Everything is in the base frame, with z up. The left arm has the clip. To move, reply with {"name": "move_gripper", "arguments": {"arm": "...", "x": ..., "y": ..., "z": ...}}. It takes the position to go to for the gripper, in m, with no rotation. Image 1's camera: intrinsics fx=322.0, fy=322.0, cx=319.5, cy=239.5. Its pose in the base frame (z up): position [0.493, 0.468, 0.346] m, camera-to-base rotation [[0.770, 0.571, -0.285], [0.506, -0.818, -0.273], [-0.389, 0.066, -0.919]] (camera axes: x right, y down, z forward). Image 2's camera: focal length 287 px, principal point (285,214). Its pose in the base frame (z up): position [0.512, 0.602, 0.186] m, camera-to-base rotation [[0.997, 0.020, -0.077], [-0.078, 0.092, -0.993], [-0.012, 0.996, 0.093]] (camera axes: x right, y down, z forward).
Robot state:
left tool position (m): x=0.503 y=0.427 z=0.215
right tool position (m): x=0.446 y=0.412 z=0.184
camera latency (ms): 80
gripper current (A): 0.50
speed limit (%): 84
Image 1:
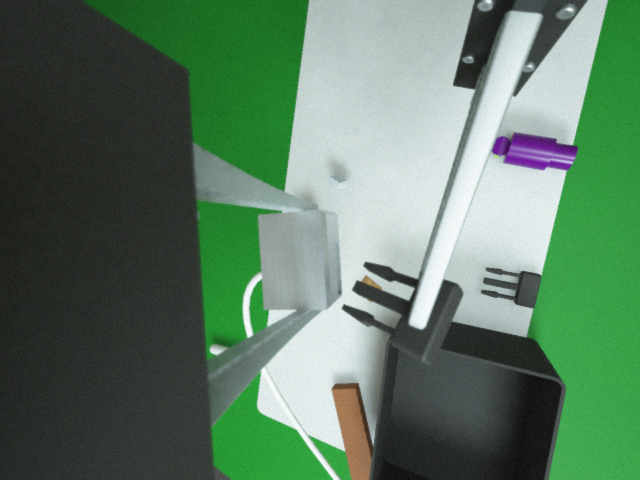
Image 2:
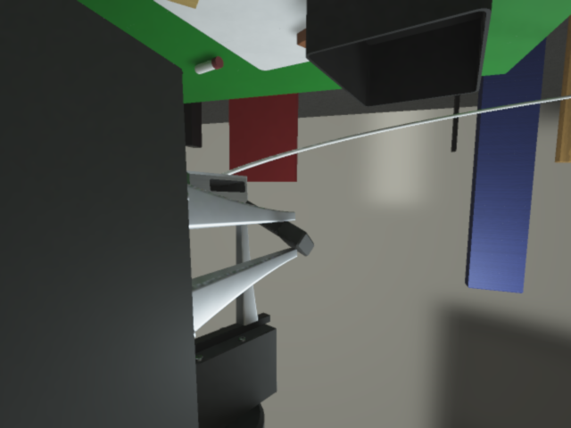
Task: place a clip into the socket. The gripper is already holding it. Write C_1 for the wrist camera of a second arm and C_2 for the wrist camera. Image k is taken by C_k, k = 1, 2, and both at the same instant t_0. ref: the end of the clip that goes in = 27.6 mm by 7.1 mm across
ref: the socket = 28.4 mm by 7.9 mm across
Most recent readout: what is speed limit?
84%
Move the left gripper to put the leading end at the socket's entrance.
{"name": "move_gripper", "arguments": {"arm": "left", "x": 0.487, "y": 0.424, "z": 0.199}}
